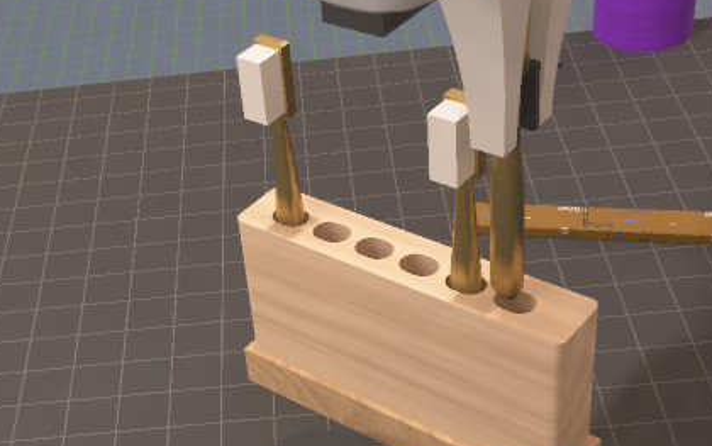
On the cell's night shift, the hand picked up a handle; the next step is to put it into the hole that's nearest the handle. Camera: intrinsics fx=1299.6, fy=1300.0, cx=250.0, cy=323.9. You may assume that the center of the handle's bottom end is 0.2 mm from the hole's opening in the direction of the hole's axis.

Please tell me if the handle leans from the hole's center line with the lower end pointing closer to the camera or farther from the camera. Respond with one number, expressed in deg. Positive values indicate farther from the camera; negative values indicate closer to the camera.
0
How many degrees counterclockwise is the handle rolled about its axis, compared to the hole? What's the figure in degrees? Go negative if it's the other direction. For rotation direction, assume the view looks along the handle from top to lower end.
0
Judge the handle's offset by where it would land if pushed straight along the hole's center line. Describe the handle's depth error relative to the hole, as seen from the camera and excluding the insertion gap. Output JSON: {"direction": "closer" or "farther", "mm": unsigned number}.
{"direction": "farther", "mm": 3}
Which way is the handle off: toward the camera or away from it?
Away from the camera, 3 mm.
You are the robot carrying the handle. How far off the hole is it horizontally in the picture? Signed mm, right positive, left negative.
-2 mm
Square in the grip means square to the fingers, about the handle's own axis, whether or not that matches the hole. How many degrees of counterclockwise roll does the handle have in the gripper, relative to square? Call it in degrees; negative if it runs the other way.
0
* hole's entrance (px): (515, 301)
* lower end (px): (506, 294)
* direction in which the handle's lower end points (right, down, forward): [0.12, 0.77, 0.62]
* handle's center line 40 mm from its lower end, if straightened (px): (508, 181)
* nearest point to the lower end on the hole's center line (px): (515, 300)
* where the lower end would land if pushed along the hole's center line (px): (506, 295)
